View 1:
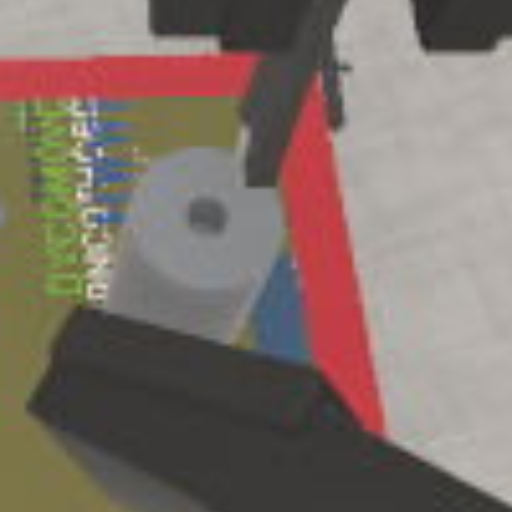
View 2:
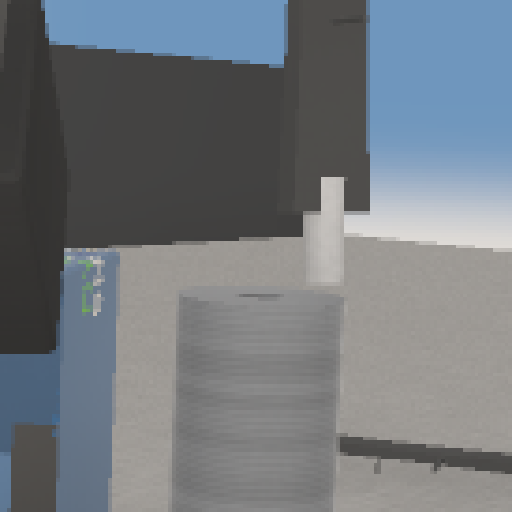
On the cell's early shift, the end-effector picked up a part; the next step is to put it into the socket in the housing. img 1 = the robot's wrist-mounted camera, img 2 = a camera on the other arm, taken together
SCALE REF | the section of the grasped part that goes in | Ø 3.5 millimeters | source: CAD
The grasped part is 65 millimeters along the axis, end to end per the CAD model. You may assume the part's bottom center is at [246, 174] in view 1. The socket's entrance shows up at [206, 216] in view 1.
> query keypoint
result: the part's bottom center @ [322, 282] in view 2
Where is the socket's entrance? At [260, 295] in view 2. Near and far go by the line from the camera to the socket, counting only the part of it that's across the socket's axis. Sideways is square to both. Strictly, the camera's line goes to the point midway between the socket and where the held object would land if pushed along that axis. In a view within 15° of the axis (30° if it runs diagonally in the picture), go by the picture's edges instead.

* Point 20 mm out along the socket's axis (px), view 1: [243, 121]
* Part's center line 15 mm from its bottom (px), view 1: [272, 104]
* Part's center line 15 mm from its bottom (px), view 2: [326, 105]
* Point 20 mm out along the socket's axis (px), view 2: [270, 61]
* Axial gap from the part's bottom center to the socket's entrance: 1.5 mm
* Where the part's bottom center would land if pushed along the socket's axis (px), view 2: [321, 300]
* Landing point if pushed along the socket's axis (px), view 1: [243, 181]

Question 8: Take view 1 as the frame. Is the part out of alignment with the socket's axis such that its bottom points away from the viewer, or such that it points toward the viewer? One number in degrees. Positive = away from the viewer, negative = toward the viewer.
+1

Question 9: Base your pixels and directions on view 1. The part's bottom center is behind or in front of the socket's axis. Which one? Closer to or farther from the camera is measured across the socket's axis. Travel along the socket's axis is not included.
Behind

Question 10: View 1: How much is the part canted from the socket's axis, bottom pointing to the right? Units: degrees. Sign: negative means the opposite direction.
+1

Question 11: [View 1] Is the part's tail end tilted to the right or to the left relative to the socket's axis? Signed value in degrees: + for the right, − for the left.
-1
